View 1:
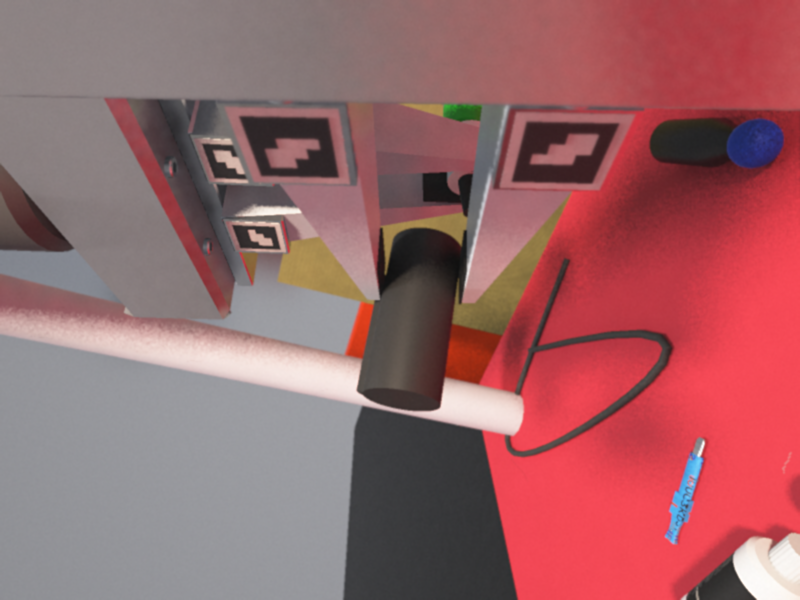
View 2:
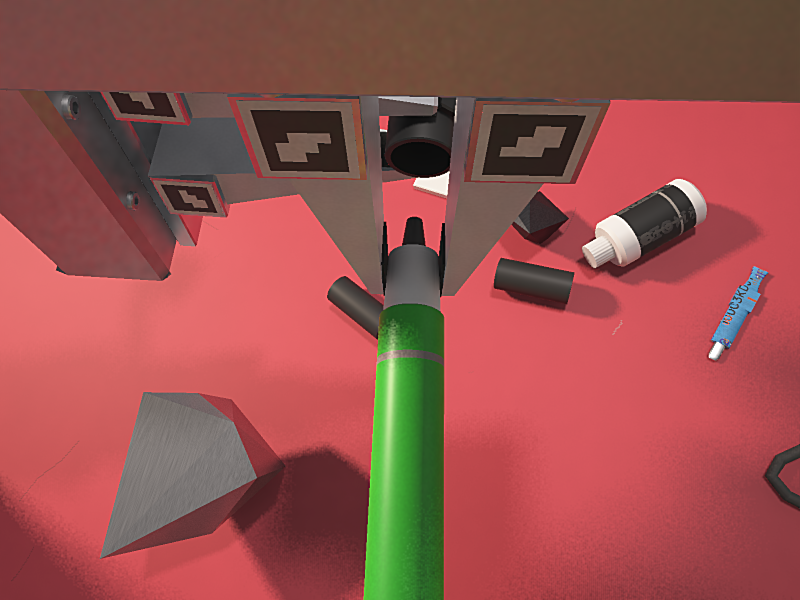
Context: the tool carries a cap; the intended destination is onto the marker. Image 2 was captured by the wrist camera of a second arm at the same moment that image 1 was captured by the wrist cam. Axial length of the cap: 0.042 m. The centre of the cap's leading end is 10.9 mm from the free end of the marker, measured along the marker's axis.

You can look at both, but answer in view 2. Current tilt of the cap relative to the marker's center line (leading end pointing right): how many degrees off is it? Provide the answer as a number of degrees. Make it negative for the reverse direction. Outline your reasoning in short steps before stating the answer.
Leading end at (420, 159)
10 mm back along its center line: (423, 125)
If it were straight, that would be at (421, 128)
The difference has a component of 1.9 px right
At about 3.85 px/mm, that's 1.9 / 3.85 = 0.5 mm
Its rear end leans asin(0.5 / 10) = 3° that way, so its leading end points left
So: -3

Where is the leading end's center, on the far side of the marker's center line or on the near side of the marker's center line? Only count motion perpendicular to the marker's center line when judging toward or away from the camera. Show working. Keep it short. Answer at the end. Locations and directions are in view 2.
View 2: leading end at (420, 159), marker at (414, 220)
View 1: leading end at (427, 246), marker at (470, 213)
Let g be the gap along the axis, d the offset away from view 2's camera, and s the offset to the right in view 2
s ≈ 1.2 mm
In view 2 it looks 15.4 mm out along the axis: 0.84 g - 0.54 d = 15.4
In view 1 it looks -11.6 mm across the axis (right is positive): 0.98 d - 0.19 s = -11.6
Solving: g = 10.9 mm, d = -11.6 mm
So: Near side

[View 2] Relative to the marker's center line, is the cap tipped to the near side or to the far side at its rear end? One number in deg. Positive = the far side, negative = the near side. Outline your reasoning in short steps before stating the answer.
Leading end at (420, 159)
10 mm back along its center line: (423, 125)
If it were straight, that would be at (421, 128)
The difference has a component of 3.1 px to the near side
At about 2.71 px/mm, that's 3.1 / 2.71 = 1.1 mm
Its rear end leans asin(1.1 / 10) = 6° that way, so its leading end points to the far side
So: -6

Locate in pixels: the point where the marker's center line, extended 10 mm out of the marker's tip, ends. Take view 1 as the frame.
(471, 244)

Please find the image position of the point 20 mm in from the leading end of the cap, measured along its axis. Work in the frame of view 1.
(415, 315)

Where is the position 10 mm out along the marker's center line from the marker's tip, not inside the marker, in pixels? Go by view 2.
(415, 189)

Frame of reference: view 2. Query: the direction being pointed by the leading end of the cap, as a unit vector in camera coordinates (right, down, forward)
[-0.08, 0.95, -0.30]

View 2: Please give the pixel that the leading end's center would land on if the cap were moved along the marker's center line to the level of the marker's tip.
(419, 195)

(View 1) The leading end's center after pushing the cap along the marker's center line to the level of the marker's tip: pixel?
(428, 212)
